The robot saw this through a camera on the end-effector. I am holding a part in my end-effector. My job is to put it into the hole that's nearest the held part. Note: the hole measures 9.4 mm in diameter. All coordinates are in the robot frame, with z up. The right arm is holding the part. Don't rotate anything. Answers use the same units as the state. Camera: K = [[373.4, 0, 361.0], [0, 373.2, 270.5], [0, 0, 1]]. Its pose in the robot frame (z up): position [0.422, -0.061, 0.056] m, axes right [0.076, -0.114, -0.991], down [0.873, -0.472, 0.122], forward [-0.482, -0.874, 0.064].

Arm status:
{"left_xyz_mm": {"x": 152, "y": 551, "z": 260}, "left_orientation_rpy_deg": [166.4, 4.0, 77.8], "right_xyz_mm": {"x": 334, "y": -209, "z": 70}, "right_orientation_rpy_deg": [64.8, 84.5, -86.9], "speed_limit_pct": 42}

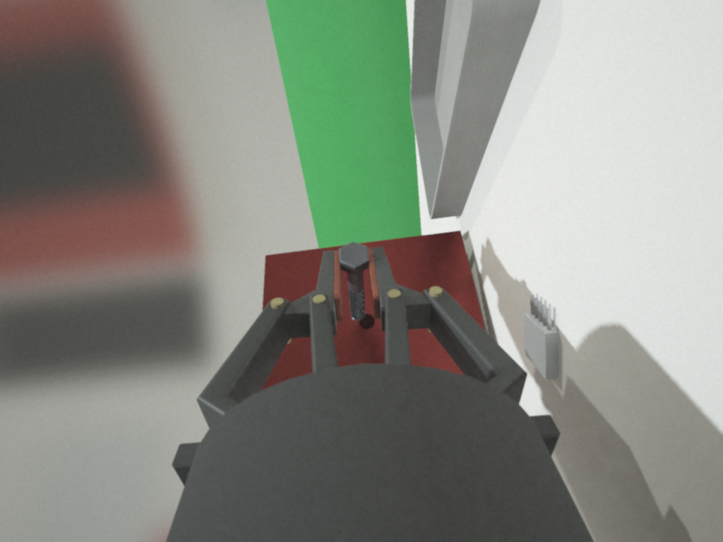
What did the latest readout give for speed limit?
42%
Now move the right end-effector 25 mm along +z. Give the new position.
{"x": 334, "y": -209, "z": 95}
